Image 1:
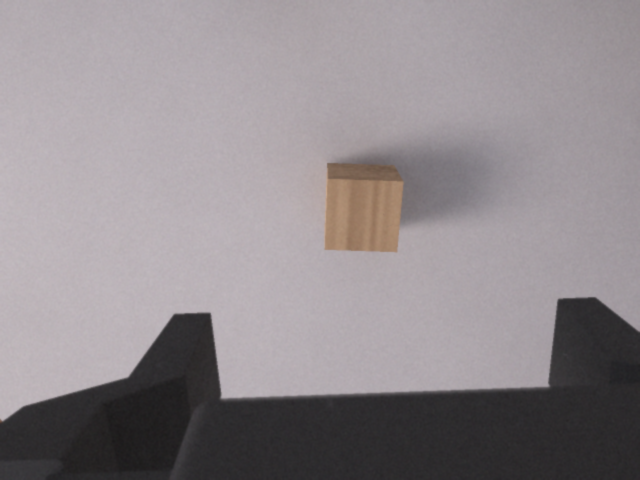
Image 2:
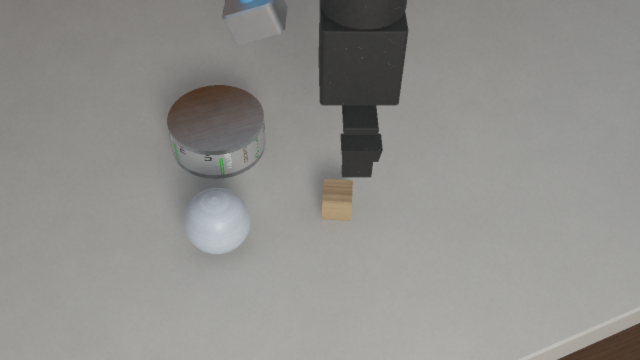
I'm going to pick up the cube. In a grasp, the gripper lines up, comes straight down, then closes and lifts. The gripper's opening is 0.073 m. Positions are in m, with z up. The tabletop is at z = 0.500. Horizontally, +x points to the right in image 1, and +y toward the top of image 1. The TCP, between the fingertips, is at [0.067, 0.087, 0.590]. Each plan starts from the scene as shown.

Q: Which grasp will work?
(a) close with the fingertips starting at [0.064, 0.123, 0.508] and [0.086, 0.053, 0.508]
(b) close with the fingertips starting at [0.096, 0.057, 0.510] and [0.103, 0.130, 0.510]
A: (a)

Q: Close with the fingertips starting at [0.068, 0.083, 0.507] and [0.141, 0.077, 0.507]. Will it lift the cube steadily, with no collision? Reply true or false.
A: false

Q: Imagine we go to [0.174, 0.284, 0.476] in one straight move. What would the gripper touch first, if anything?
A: The can

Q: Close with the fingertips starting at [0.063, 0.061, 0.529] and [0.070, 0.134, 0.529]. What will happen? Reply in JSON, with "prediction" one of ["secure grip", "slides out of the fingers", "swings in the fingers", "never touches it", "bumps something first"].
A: {"prediction": "never touches it"}

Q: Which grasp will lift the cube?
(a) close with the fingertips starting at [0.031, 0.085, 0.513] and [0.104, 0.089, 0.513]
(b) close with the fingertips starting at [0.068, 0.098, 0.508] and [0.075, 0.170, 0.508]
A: (a)
